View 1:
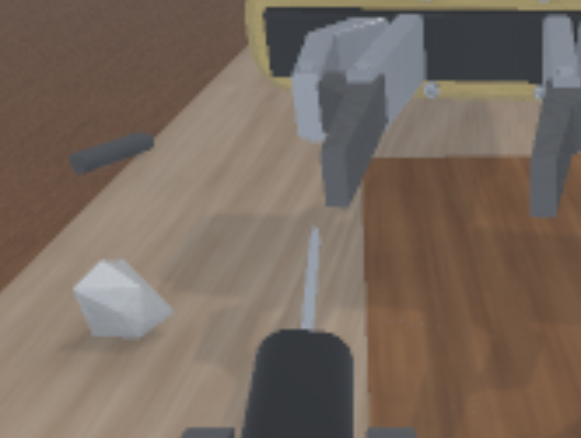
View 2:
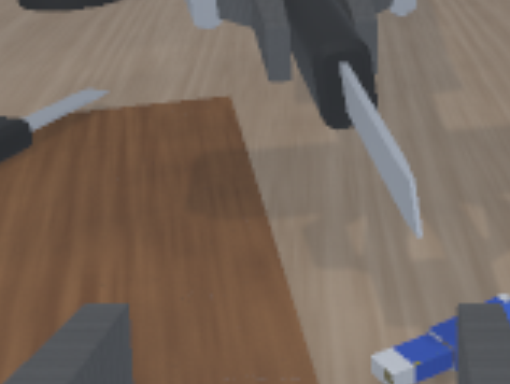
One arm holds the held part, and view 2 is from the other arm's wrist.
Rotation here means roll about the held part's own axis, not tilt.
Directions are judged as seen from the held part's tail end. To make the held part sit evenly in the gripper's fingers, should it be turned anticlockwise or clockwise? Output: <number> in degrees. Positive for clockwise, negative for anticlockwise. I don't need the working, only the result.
-7
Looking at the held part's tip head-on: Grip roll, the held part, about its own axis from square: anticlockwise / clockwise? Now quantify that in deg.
Anticlockwise, 7°
